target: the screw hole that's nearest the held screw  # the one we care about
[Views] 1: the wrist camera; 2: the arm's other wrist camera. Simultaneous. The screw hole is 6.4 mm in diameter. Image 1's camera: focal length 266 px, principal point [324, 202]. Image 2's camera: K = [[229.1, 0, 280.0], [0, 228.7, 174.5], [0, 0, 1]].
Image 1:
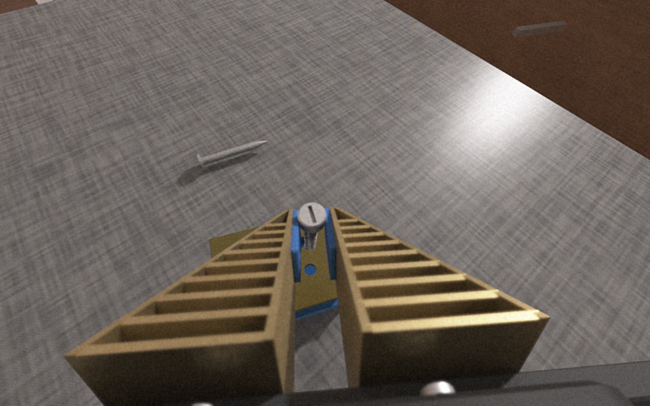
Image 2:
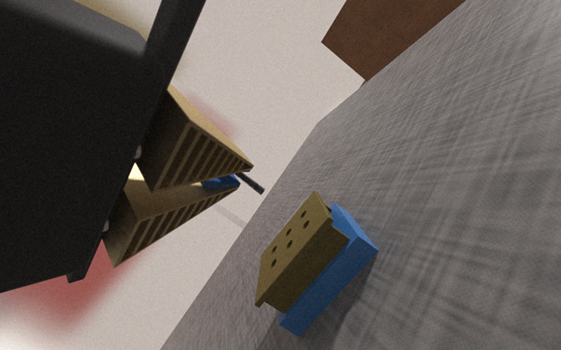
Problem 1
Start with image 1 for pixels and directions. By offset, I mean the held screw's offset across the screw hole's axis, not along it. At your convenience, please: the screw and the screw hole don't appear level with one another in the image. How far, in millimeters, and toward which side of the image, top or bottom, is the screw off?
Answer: Toward the top, 1.9 mm

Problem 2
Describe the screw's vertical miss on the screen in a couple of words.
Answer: Too far up

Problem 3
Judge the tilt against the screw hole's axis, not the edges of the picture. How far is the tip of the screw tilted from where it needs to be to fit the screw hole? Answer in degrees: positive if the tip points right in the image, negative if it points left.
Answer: -2°

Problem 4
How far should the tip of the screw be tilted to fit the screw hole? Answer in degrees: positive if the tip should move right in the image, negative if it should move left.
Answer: +2°

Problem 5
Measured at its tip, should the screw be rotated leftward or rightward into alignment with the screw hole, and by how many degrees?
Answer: Rightward, 2°
